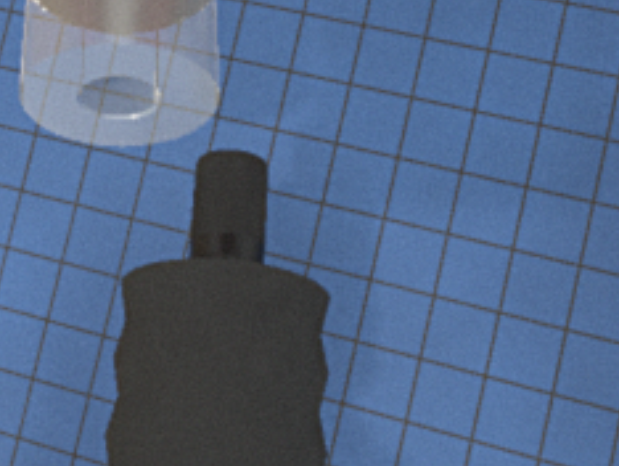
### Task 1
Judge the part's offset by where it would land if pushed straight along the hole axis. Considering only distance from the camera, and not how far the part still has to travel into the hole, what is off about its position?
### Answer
It is too far from the camera
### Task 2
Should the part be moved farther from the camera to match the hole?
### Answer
No
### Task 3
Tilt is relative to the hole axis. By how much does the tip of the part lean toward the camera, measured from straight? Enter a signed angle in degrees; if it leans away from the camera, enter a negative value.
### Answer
3°
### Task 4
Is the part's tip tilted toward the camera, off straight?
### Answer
Yes.
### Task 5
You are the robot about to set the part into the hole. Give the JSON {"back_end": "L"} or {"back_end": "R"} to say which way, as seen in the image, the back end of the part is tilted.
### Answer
{"back_end": "L"}
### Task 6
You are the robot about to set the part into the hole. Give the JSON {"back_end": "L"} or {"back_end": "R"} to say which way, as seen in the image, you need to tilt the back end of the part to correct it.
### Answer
{"back_end": "R"}
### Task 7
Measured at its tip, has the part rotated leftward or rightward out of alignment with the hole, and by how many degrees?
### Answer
Rightward, 5°
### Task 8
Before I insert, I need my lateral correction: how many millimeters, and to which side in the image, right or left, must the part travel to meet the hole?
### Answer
12 mm, left
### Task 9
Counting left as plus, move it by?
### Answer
12 mm
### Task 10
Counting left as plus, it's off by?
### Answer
-12 mm
